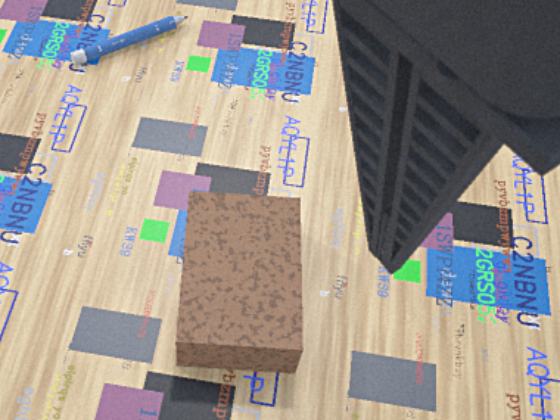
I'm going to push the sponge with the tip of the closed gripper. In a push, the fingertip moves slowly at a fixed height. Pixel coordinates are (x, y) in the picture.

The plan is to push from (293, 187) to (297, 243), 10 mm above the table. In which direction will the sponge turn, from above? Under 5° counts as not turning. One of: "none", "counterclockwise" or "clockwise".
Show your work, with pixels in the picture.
In the picture, it goes mostly down.
The center of mass is at (240, 279). Projected to the push's height, it's at (239, 284).
The push's line passes right of the center of mass.
Pushing down, right of the center of mass, turns it clockwise.
Answer: clockwise
